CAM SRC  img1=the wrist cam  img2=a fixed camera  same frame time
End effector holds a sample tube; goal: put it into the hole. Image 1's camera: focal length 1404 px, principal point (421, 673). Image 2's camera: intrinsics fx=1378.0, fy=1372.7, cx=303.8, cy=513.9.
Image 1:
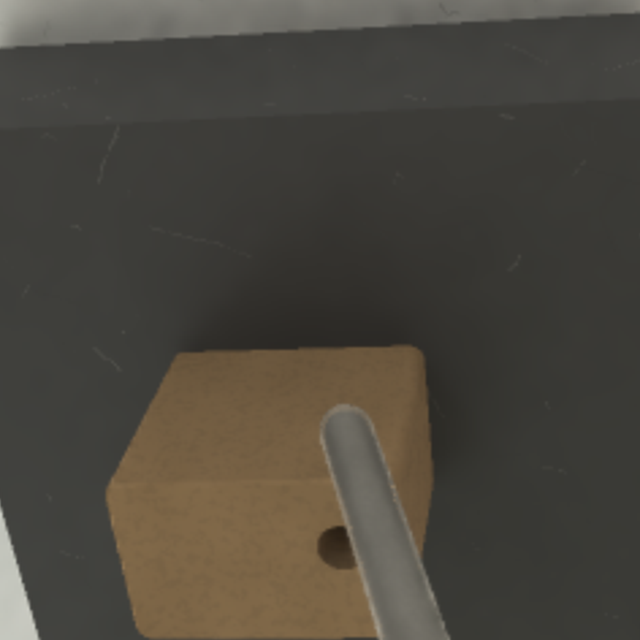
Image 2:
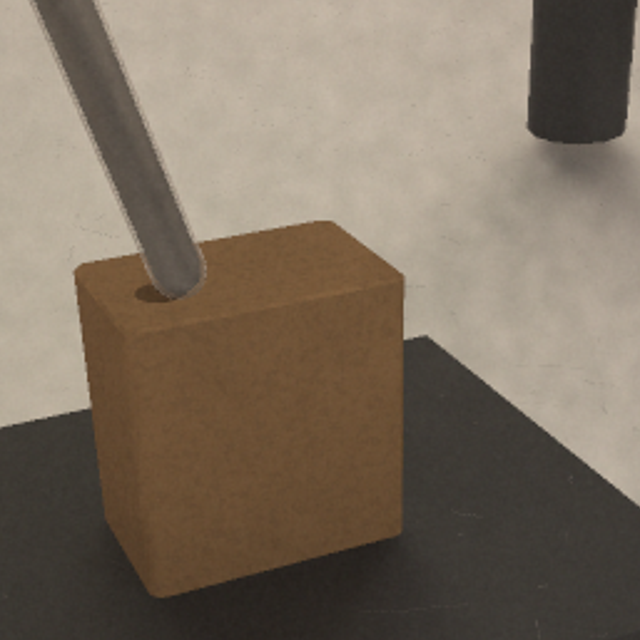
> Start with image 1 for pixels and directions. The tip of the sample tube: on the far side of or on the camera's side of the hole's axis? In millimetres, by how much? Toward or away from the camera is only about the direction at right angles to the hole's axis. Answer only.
30.4 mm to the camera's side
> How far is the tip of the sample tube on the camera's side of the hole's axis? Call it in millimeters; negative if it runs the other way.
30.4
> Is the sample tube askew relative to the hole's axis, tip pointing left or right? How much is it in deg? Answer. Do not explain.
17 degrees left
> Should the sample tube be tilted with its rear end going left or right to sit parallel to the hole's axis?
left
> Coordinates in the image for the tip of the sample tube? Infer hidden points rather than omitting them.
(342, 418)
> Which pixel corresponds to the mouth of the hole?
(342, 548)
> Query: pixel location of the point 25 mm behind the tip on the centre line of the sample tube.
(372, 510)
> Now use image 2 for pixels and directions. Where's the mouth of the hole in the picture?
(160, 292)
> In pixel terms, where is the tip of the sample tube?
(188, 295)
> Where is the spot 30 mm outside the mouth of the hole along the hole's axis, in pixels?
(143, 110)
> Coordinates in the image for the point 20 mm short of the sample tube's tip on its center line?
(134, 166)
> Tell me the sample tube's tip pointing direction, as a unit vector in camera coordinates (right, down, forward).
[0.32, 0.77, 0.55]
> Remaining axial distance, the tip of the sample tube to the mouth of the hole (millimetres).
12.0 mm
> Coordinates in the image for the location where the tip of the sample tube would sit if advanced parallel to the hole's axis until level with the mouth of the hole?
(194, 371)
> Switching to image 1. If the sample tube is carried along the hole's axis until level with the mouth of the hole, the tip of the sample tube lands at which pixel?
(352, 382)
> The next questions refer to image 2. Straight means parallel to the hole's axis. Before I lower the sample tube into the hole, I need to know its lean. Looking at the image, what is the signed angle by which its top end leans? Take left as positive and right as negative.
17°
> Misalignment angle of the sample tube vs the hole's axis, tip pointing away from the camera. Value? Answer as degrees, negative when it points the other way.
1
